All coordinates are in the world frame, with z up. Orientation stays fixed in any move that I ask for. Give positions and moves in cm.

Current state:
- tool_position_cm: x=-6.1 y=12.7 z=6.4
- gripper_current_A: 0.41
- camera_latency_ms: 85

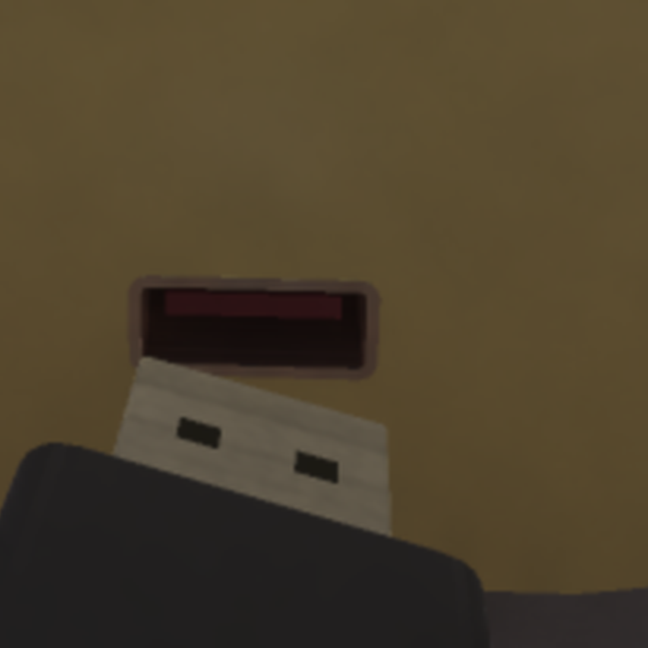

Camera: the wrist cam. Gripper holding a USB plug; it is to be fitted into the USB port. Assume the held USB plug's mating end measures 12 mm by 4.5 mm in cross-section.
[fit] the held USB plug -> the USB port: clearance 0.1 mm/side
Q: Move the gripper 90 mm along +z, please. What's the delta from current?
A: x=0.0 y=0.0 z=9.0
